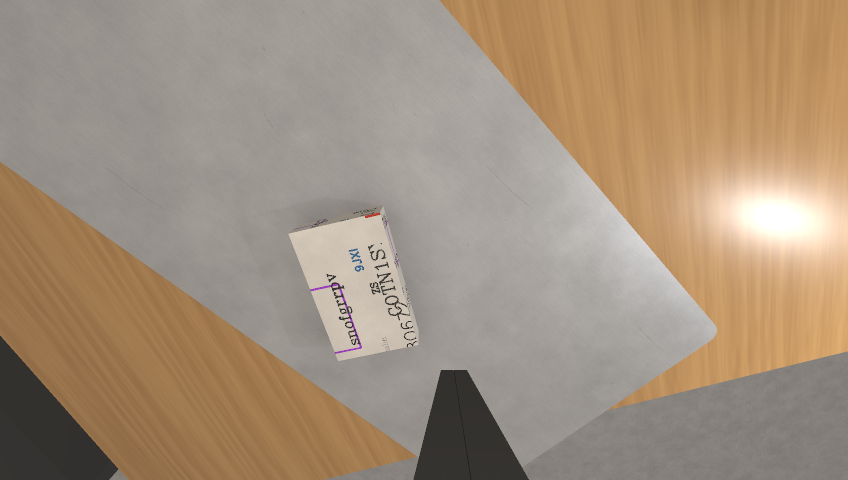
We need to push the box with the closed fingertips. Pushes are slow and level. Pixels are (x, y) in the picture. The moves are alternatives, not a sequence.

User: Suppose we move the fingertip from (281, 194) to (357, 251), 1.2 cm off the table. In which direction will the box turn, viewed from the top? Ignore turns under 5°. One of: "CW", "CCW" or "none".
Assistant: CW

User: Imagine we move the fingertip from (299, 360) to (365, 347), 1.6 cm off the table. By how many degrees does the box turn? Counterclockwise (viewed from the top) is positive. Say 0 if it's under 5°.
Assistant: 20

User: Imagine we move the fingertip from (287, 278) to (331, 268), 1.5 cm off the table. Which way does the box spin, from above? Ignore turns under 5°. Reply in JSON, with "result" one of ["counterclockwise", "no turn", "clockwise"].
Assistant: {"result": "clockwise"}

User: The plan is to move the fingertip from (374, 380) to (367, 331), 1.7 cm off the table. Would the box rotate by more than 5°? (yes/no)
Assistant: no

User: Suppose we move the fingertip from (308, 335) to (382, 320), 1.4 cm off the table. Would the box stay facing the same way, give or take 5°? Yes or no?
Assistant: No

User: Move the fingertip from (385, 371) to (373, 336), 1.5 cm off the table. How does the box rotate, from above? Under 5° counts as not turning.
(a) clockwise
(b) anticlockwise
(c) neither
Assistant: c

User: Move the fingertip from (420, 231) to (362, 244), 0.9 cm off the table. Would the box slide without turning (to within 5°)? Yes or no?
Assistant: No

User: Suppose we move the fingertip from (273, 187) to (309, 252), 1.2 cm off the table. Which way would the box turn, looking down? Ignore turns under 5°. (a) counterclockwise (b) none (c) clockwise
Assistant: a

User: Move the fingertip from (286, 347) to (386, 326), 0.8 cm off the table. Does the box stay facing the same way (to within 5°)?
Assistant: No.
